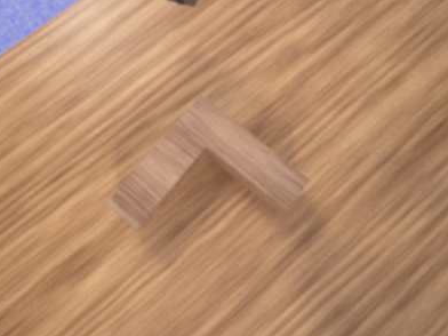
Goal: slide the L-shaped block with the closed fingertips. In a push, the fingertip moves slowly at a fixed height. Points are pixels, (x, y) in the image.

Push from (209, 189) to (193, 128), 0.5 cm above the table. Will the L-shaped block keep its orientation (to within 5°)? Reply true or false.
false
